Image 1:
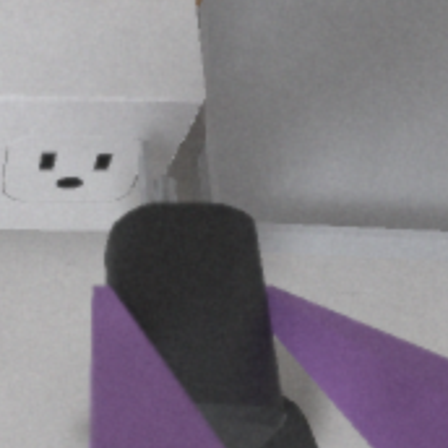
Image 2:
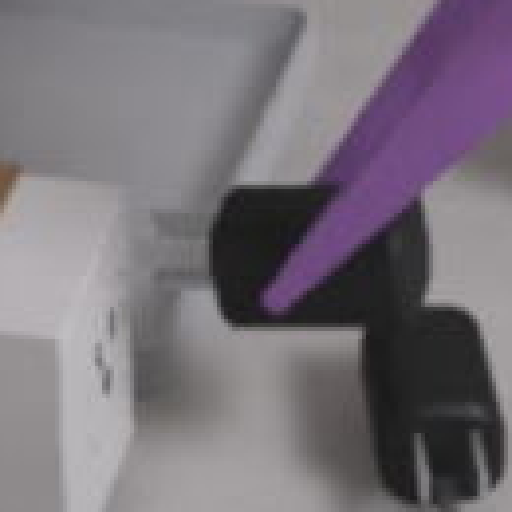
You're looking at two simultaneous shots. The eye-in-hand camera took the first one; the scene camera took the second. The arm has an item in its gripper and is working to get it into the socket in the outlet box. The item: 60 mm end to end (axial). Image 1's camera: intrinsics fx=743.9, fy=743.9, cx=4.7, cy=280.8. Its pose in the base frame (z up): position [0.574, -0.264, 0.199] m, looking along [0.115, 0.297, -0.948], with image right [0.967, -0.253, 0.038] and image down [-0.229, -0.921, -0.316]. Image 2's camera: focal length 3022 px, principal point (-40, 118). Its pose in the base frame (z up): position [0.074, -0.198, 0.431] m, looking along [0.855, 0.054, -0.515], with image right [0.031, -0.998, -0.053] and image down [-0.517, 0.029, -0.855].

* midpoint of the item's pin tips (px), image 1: (169, 164)
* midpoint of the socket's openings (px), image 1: (72, 172)
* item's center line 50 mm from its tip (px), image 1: (191, 387)
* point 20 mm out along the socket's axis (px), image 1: (75, 251)
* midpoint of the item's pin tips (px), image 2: (150, 257)
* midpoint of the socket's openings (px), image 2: (106, 359)
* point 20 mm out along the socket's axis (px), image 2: (196, 370)
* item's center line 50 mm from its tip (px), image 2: (371, 255)
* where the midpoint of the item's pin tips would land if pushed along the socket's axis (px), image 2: (124, 254)
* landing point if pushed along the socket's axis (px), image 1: (167, 139)

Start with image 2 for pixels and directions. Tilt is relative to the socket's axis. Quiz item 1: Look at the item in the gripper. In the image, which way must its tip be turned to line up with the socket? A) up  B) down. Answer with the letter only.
A

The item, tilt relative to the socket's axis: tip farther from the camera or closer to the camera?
farther

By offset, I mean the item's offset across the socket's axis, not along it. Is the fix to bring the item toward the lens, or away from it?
Toward the lens, 5.9 mm.

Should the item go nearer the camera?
Yes

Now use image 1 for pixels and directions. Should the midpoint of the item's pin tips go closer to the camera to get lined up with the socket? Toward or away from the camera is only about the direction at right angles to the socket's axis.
no

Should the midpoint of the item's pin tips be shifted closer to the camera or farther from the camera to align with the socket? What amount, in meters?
farther, 0.0115 m
